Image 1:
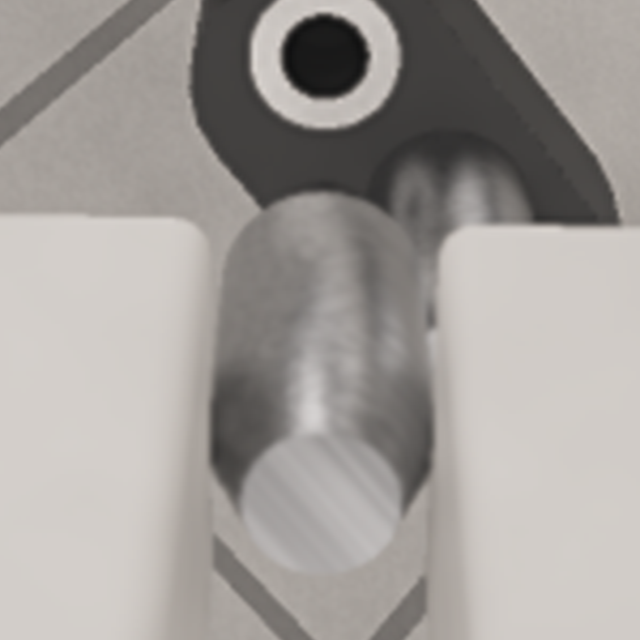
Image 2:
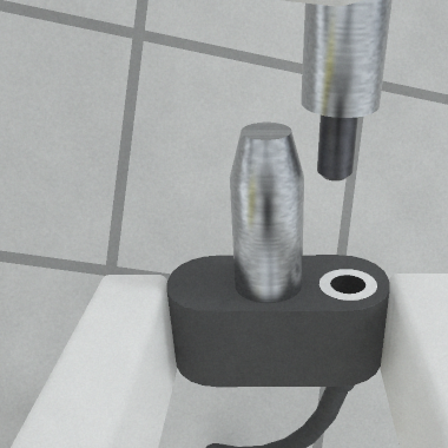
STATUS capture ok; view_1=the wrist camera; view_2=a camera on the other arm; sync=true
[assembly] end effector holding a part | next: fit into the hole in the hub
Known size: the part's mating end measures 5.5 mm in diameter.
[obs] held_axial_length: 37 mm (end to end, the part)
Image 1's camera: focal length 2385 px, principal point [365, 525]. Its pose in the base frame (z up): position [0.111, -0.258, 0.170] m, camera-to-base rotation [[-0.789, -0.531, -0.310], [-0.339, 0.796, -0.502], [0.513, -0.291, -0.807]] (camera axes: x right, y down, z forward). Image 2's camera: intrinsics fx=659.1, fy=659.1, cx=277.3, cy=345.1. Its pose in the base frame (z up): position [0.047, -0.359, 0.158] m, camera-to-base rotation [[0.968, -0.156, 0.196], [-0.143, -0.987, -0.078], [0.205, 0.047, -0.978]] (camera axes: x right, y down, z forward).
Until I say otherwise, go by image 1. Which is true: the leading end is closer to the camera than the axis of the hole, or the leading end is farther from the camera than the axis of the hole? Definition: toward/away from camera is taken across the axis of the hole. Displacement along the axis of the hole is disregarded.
Farther
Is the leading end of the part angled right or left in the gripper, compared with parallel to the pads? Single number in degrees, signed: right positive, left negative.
0
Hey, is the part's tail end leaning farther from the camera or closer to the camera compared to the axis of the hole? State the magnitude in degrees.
Closer, 2°
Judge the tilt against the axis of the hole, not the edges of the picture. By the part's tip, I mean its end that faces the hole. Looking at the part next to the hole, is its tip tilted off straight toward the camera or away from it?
Its tip is tilted off away from the camera.
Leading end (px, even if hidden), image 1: [322, 219]
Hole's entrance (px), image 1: [324, 57]
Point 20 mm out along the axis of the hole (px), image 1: [322, 169]
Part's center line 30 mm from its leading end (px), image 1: [321, 437]
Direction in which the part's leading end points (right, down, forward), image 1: [-0.01, -0.46, 0.89]
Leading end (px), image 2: [334, 175]
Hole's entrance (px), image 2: [348, 284]
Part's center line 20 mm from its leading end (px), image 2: [345, 36]
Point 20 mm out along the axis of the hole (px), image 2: [356, 170]
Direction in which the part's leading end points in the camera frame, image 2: [-0.02, 0.77, 0.63]
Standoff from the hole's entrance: 18.3 mm
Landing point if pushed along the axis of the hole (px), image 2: [329, 277]
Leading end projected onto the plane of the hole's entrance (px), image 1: [325, 113]
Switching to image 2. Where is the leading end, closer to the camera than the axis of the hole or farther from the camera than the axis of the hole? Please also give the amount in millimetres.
Farther, 2.0 mm
